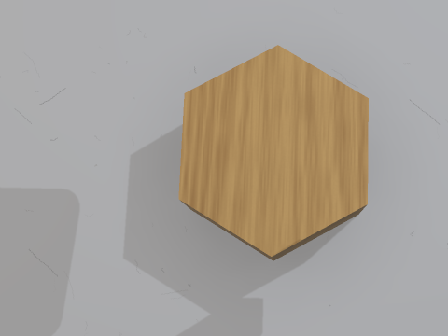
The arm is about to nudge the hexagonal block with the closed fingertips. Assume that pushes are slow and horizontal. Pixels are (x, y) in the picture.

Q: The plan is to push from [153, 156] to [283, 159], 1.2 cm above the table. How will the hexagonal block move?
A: It slides along with almost no turn.
